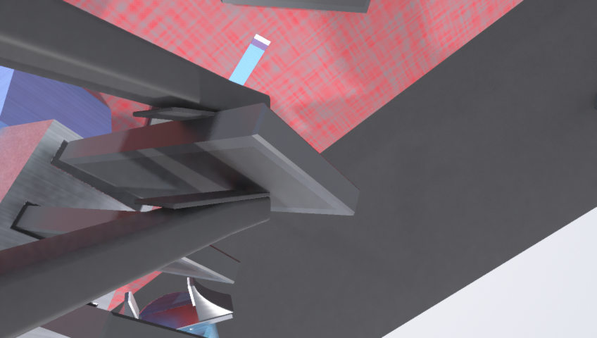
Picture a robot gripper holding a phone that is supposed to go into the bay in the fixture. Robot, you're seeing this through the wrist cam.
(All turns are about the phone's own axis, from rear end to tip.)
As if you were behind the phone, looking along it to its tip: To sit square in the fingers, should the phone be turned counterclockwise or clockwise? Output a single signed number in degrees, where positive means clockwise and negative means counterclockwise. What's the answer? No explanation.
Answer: -29

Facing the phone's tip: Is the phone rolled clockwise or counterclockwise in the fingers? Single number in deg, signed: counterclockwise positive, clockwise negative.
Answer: 29

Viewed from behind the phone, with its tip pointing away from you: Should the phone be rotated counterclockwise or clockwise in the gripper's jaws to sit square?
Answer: counterclockwise

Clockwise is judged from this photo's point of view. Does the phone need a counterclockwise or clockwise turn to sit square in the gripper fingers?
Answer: counterclockwise
